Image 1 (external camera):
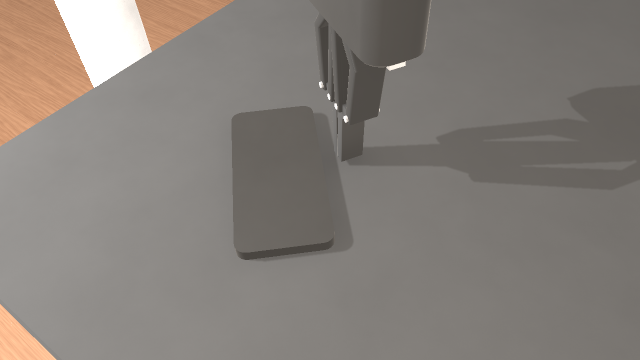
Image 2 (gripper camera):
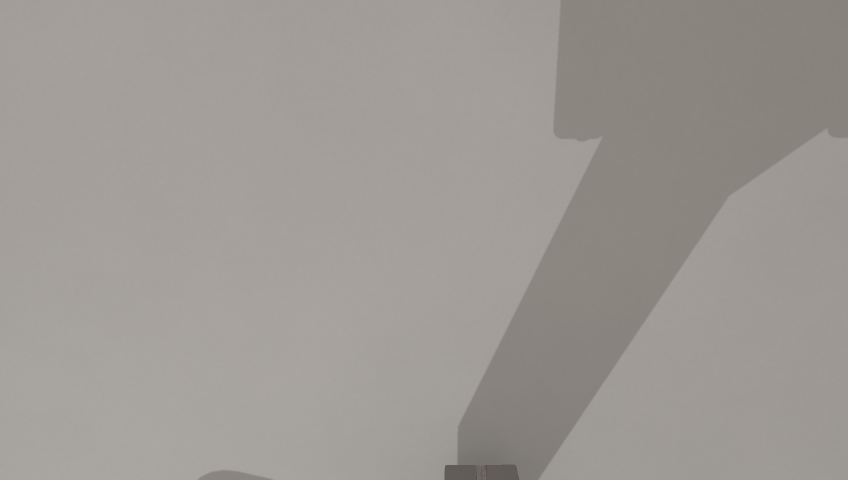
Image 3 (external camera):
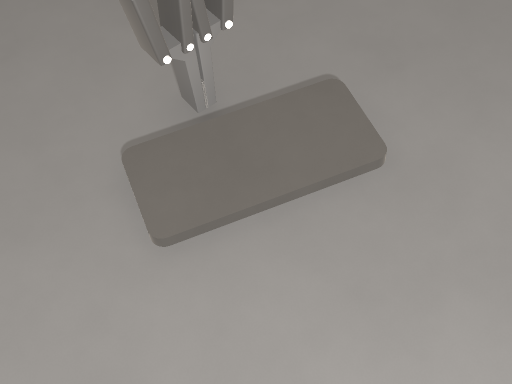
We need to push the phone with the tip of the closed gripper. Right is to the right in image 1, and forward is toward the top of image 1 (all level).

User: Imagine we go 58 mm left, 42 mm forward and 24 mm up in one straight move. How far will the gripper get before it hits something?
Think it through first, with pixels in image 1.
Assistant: Path of the gripper's tip: (348, 152) to (274, 96)
Height above the table: 4 mm to 28 mm
Nothing is in the way.
Answer: All the way
